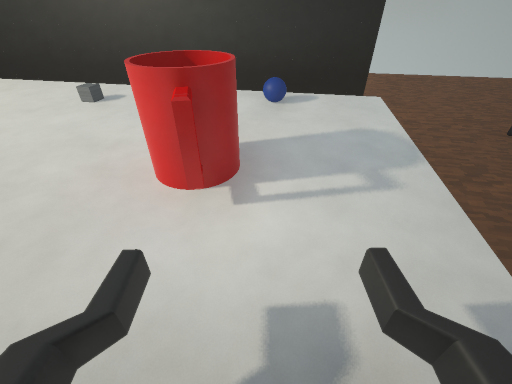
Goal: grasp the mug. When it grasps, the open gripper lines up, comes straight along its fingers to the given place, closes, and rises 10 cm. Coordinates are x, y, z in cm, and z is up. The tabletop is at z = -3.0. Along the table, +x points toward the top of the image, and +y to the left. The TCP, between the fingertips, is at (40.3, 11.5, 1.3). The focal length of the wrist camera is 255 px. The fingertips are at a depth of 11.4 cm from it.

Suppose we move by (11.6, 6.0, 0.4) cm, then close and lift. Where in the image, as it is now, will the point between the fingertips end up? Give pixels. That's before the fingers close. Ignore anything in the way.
(181, 141)

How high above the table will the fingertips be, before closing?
4.7 cm

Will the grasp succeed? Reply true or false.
true

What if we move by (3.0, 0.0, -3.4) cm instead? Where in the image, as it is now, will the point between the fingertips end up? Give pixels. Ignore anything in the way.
(255, 258)

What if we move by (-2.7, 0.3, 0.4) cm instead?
(247, 315)

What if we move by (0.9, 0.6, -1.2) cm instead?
(242, 263)

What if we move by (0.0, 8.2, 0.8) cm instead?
(63, 250)

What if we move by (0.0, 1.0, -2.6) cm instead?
(234, 295)

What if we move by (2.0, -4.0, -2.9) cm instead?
(324, 266)

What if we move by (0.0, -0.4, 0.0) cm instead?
(263, 262)

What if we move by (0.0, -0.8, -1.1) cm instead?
(272, 277)
